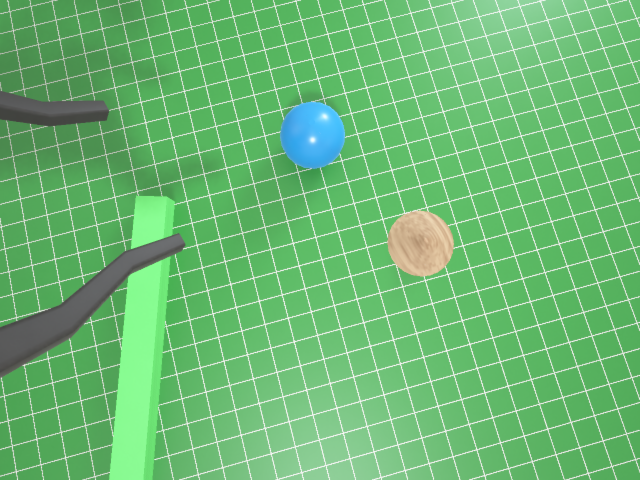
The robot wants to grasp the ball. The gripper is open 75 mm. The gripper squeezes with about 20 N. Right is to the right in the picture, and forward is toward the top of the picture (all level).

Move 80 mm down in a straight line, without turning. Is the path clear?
Yes
